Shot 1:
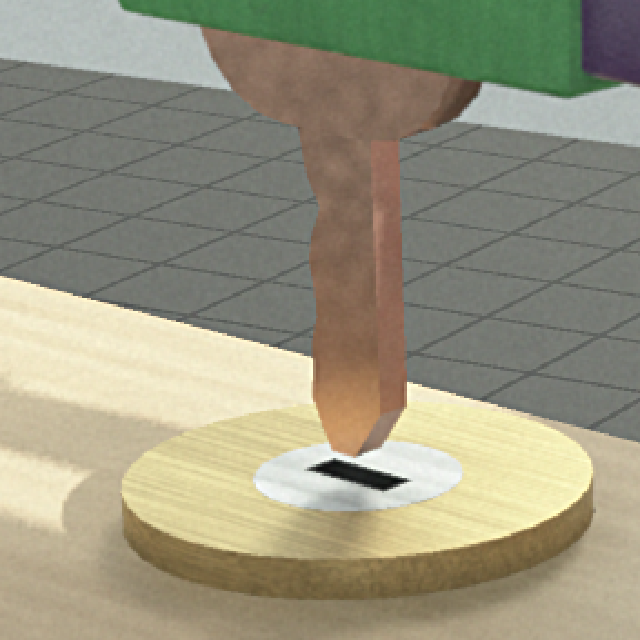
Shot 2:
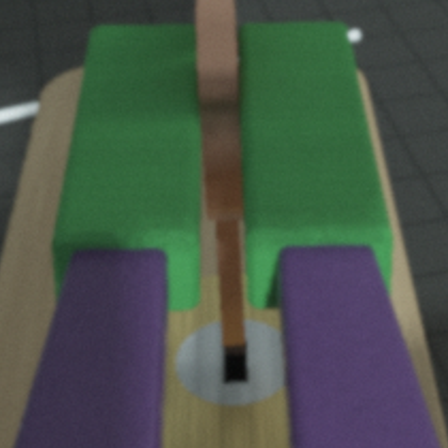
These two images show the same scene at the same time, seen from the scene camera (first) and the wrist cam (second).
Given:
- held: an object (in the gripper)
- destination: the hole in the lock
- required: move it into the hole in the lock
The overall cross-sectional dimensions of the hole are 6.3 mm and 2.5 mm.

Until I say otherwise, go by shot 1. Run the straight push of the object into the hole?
Yes. It's lined up and straight, so slide it straight in.
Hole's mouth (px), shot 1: x=358, y=475
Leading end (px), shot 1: x=356, y=449
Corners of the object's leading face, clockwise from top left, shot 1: x=331, y=451, x=358, y=441, x=381, y=447, x=354, y=457
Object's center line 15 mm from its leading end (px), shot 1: x=347, y=199
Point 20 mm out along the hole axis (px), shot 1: x=346, y=142
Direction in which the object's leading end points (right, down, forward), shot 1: [0.00, 0.95, 0.30]
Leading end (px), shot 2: x=234, y=347
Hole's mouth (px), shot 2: x=235, y=360
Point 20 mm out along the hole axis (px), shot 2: x=226, y=194
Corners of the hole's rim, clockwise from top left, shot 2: x=222, y=339, x=246, y=338, x=248, y=382, x=223, y=384
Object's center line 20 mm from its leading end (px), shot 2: x=225, y=179
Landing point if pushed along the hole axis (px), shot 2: x=235, y=360
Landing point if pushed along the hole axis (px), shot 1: x=357, y=475
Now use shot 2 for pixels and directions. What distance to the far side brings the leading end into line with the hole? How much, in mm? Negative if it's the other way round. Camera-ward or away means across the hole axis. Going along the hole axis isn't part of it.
0
